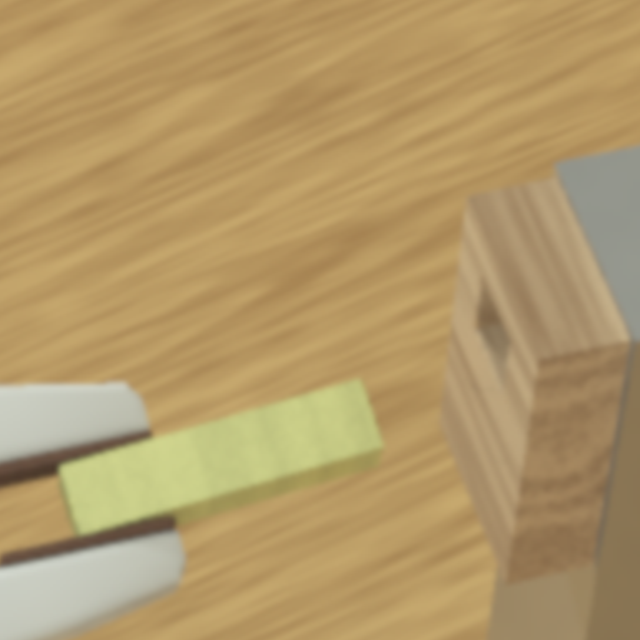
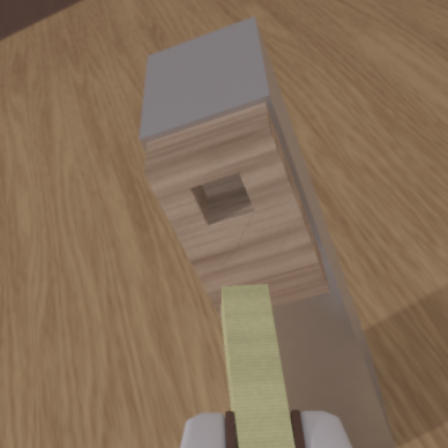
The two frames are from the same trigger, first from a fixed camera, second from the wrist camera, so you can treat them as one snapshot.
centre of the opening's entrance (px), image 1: [491, 334]
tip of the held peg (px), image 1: [370, 422]
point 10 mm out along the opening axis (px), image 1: [400, 354]
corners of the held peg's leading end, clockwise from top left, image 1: [361, 378], [384, 446], [379, 466], [357, 399]
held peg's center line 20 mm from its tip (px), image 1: [188, 475]
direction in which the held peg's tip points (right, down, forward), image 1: [0.96, -0.26, 0.13]
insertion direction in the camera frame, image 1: [0.96, -0.18, 0.21]
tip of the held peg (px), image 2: [243, 299]
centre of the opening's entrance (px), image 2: [223, 200]
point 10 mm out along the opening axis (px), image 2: [225, 238]
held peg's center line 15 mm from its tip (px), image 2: [253, 374]
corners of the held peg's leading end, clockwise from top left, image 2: [221, 285], [267, 283], [264, 311], [221, 314]
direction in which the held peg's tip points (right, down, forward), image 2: [-0.05, -0.70, 0.71]
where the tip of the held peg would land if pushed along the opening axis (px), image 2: [239, 252]
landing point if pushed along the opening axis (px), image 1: [478, 399]
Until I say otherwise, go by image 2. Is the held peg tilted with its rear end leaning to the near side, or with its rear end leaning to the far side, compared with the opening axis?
far side
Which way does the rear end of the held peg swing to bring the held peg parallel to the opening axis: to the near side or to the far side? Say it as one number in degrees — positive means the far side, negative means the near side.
-6
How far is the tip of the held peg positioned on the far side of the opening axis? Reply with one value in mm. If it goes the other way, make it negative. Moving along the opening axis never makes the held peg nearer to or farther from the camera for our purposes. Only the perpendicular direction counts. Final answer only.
12
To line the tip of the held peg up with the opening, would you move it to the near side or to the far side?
near side
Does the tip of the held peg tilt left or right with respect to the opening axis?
left
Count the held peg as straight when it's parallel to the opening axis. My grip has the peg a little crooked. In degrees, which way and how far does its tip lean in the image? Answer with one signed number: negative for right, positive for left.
2°
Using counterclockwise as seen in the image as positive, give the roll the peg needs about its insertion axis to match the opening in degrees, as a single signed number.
20
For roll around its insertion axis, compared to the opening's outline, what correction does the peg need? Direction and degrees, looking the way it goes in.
Counterclockwise 20°
